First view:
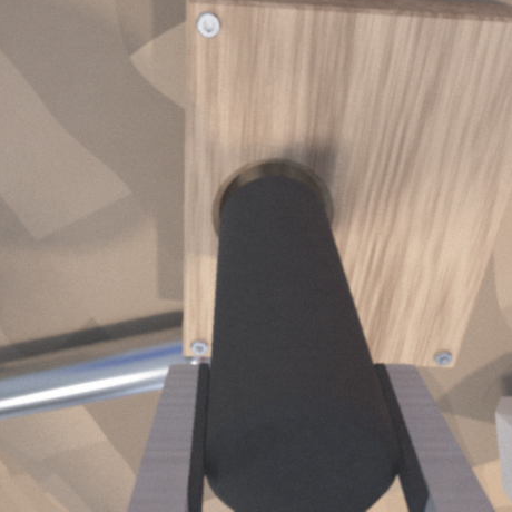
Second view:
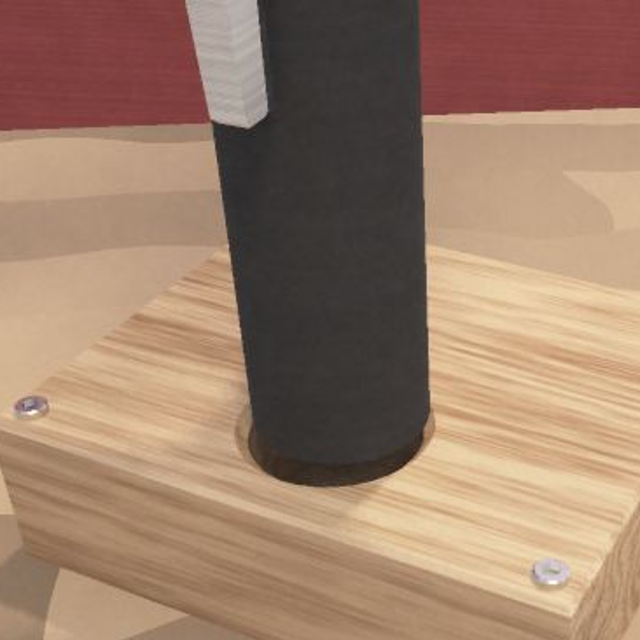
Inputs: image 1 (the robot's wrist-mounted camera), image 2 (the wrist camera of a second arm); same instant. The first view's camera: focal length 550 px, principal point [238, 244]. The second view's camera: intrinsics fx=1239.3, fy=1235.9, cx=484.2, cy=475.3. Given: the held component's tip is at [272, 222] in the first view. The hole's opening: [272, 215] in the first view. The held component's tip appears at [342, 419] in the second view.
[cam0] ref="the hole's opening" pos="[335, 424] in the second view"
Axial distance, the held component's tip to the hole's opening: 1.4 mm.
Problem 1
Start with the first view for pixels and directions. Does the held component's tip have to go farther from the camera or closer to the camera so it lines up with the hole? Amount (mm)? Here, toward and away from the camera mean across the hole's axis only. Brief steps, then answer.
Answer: The first view: tip at [272, 222], hole at [272, 215]
The second view: tip at [342, 419], hole at [335, 424]
Let g be the gap along the axis, d the offset away from the first view's camera, and s the offset to the right in the first view
s ≈ -0.1 mm
In the first view it looks 1.9 mm out along the axis: 0.45 g + 0.89 d = 1.9
In the second view it looks 0.7 mm out along the axis: 0.81 g - 0.22 d + 0.54 s = 0.7
Solving: g = 1.3 mm, d = 1.5 mm
So: Closer, 1.5 mm
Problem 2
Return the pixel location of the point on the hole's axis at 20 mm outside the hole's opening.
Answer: [277, 251]
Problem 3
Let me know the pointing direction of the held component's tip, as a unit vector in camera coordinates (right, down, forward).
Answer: [0.00, -0.50, 0.87]
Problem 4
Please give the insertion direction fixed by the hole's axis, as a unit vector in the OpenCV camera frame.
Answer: [0.00, -0.50, 0.87]
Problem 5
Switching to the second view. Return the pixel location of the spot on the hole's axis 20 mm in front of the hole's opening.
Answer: [326, 325]
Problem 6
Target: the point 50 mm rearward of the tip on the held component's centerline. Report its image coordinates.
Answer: [319, 142]
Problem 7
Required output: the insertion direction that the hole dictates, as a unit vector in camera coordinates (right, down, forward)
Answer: [-0.01, 0.78, 0.62]
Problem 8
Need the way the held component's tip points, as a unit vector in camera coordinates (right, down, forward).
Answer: [-0.01, 0.78, 0.62]
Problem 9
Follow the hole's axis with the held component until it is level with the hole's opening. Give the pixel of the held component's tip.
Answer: [343, 426]
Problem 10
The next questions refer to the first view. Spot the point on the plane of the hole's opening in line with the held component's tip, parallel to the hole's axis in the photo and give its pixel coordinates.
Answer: [272, 220]
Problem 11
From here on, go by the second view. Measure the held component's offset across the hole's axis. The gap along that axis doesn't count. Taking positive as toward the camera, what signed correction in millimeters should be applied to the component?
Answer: -0.7 mm
